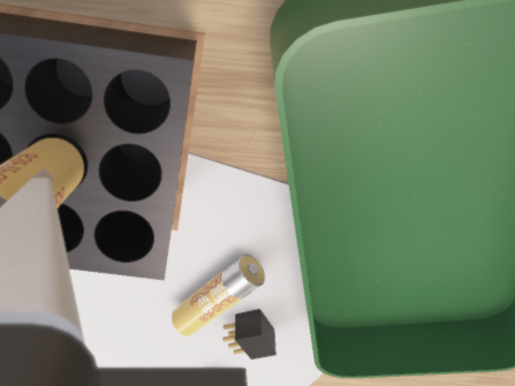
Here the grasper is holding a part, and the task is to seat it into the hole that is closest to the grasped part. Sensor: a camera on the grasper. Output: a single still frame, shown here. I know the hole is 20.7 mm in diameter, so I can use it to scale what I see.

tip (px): (54, 166)
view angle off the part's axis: 23 deg
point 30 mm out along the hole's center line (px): (22, 207)
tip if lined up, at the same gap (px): (51, 169)
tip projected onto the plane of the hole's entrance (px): (59, 160)
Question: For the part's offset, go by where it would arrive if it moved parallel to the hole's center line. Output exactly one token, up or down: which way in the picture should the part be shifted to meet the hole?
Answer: down
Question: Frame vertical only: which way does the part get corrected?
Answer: Toward the bottom
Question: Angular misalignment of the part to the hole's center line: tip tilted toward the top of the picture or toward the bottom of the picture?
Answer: down
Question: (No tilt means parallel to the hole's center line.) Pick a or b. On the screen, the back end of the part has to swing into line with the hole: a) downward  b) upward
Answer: a
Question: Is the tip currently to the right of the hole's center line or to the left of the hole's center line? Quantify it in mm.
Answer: right, 1.1 mm
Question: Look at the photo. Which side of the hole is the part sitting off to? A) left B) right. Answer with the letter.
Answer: B
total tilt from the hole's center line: 8 deg
